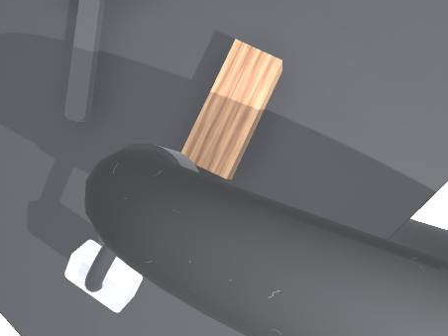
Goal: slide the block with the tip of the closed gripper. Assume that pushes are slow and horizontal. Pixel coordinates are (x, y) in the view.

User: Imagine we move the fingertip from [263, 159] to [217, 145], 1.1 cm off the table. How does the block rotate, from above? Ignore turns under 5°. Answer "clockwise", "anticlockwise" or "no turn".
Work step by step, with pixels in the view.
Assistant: In the view, it goes mostly left.
The center of mass is at [233, 111].
The push's line passes below the center of mass.
Pushing left, below the center of mass, turns it clockwise.
Answer: clockwise
